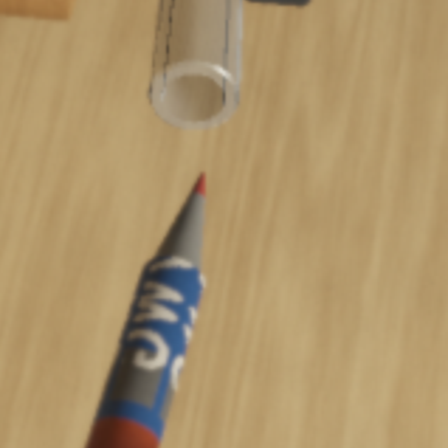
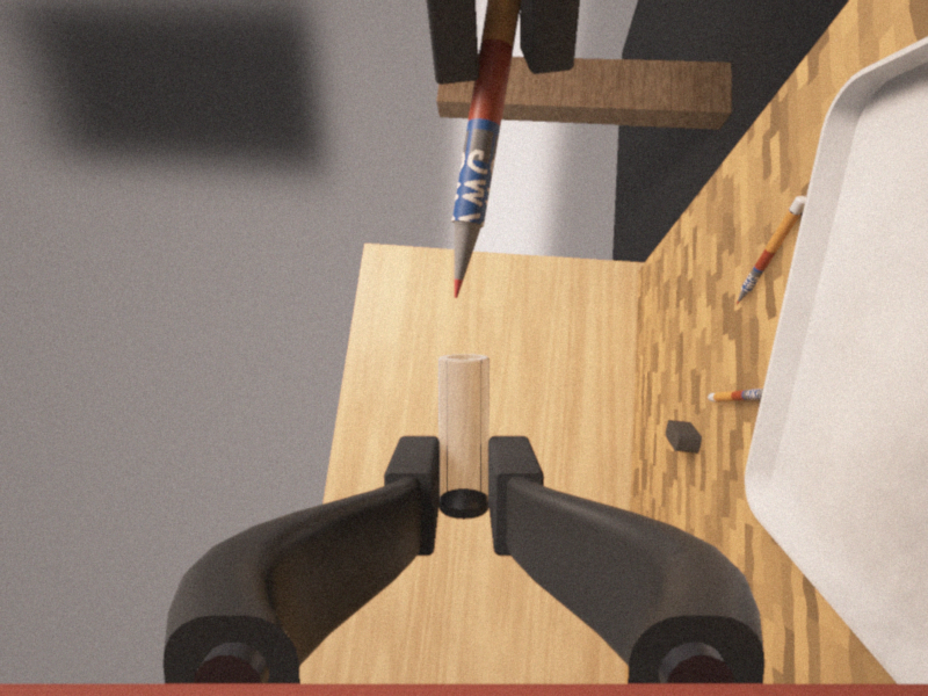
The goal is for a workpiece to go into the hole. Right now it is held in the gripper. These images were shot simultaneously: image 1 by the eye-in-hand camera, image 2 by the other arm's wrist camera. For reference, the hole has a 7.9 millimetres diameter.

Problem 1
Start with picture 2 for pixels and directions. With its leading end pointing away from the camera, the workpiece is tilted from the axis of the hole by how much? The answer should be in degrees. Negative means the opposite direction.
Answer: -1

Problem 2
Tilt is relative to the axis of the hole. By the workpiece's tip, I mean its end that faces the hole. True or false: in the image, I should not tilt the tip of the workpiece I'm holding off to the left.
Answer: True

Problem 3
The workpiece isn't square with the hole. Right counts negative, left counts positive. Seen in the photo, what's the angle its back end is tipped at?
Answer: -9°
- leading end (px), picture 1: (203, 174)
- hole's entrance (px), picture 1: (193, 98)
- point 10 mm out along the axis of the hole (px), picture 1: (189, 154)
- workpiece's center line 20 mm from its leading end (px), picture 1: (164, 304)
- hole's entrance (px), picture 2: (464, 357)
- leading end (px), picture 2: (455, 297)
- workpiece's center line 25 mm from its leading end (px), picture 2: (474, 182)
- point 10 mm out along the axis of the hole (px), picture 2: (464, 312)
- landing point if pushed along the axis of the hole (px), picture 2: (455, 357)
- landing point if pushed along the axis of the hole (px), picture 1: (207, 99)
